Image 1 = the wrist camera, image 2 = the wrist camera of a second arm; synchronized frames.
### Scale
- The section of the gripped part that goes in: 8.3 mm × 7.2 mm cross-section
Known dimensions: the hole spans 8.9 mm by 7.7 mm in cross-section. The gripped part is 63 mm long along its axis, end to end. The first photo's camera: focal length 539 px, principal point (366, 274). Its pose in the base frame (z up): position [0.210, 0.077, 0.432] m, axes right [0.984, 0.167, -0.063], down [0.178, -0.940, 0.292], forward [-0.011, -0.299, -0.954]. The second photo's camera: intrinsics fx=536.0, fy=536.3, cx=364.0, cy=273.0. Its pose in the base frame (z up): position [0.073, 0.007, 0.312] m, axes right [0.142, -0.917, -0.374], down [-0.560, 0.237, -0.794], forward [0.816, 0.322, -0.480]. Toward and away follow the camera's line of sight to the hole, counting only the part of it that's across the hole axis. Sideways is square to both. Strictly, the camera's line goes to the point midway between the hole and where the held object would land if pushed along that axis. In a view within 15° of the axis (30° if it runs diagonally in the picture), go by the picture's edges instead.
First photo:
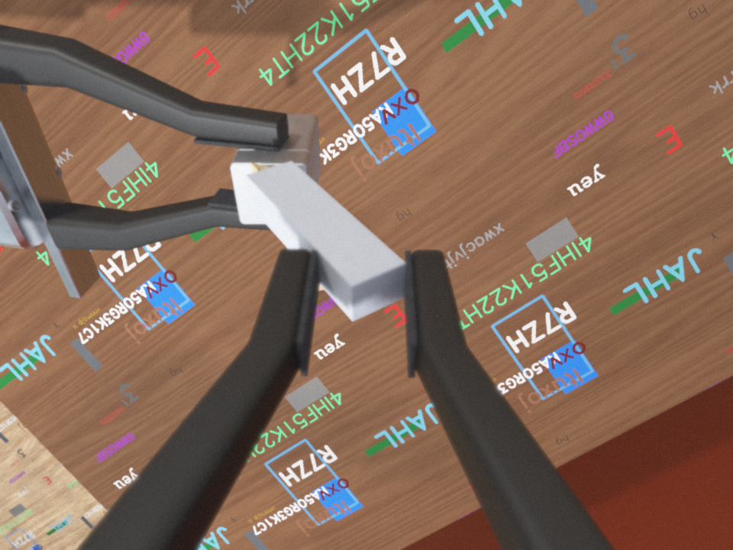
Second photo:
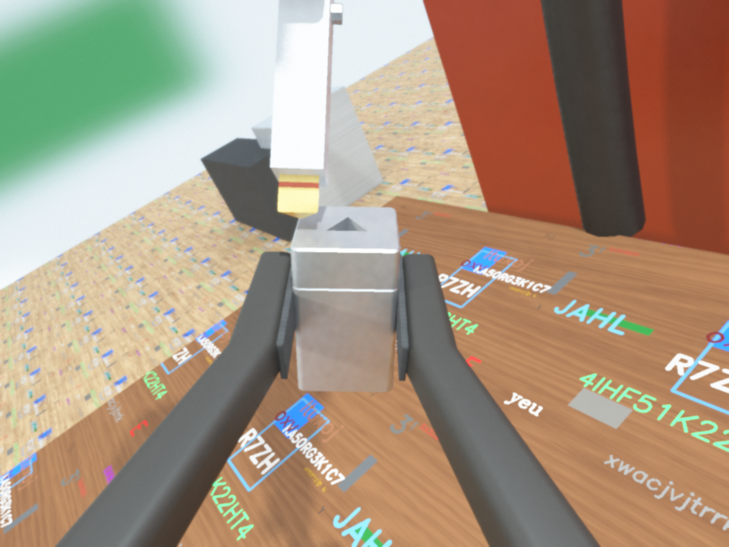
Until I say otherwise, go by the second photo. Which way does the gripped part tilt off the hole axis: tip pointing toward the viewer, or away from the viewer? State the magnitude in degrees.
34° toward
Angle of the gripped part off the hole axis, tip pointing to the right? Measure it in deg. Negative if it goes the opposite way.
-3
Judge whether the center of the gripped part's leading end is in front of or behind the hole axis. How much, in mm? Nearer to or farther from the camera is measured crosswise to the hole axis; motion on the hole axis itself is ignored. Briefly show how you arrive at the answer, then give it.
The second photo: tip at (299, 214), hole at (347, 226)
The first photo: tip at (259, 172), hole at (271, 195)
Let g be the gap along the axis, d the offset away from the second photo's camera, and s the offset to the right in the second photo
s ≈ -10.3 mm
In the second photo it looks 2.4 mm out along the axis: 0.92 g + 0.4 d + 0.02 s = 2.4
In the first photo it looks -5.4 mm across the axis (right is positive): 0.91 d + 0.42 s = -5.4
Solving: g = 3.3 mm, d = -1.2 mm
Final answer: 1.2 mm in front
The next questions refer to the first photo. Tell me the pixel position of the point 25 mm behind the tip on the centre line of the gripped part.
(298, 211)
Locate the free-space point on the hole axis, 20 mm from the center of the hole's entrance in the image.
(261, 232)
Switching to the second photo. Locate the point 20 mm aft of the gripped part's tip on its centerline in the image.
(303, 123)
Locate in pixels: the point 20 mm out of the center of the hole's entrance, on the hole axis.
(347, 134)
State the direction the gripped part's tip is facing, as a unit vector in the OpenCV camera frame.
[-0.03, 0.99, -0.10]
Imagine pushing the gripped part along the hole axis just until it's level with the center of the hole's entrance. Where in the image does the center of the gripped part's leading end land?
(299, 229)
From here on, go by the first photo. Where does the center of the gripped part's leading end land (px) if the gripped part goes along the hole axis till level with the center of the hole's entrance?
(261, 166)
